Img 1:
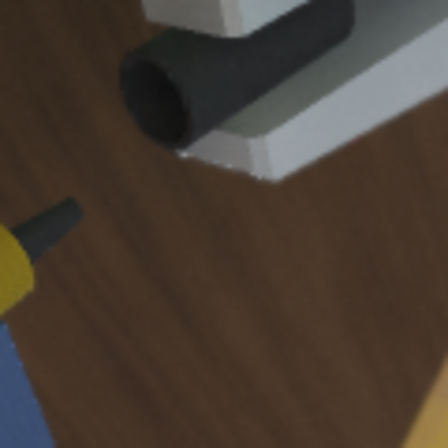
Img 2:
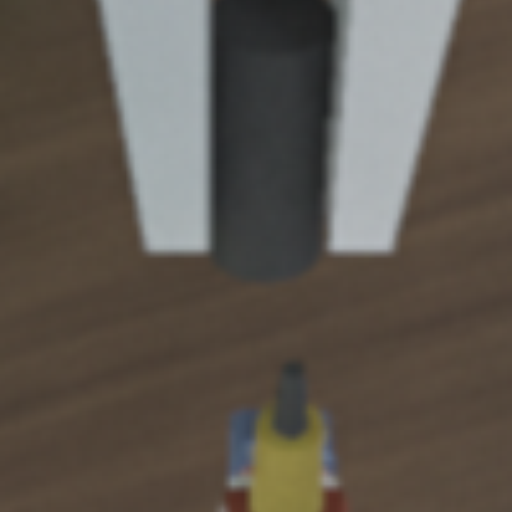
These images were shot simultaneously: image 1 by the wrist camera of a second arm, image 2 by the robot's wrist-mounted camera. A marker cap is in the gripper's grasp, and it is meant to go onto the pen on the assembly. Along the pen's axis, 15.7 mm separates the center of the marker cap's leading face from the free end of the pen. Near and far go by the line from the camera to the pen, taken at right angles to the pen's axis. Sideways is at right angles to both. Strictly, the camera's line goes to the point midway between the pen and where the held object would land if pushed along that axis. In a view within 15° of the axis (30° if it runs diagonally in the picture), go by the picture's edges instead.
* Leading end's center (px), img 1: x=154, y=102
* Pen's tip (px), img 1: x=75, y=208
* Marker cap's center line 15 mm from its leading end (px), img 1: x=245, y=44
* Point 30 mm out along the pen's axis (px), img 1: x=264, y=78
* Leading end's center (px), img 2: x=264, y=245
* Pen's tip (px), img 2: x=293, y=368
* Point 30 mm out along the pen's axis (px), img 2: x=305, y=154
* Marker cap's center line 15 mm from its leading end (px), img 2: x=268, y=130
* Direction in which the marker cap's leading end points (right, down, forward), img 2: [0.00, 0.74, 0.68]
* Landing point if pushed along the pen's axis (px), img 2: x=260, y=350
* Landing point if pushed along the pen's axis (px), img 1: x=49, y=171
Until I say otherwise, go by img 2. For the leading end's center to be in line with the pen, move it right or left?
Right
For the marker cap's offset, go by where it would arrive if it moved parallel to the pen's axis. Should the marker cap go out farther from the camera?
No
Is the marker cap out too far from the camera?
Yes
